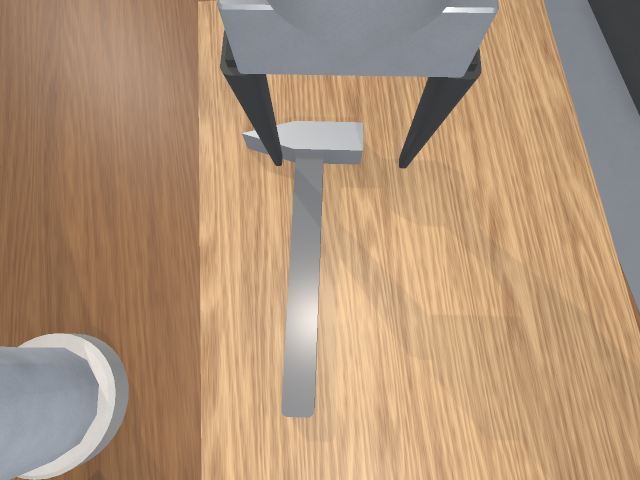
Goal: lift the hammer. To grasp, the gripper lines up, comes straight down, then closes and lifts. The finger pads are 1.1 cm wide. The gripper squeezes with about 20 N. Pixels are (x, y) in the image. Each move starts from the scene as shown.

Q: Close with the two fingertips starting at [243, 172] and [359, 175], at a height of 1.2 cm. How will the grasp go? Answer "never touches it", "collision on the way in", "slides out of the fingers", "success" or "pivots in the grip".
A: success

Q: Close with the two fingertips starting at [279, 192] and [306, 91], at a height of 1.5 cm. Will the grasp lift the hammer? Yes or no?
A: Yes

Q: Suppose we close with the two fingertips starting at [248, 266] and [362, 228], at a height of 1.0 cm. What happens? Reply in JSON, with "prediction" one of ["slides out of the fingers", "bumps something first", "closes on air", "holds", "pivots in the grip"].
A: {"prediction": "pivots in the grip"}

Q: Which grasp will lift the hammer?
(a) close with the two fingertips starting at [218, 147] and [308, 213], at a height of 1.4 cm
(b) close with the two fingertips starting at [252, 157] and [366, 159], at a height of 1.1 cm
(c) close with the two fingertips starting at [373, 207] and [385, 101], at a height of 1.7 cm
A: (b)
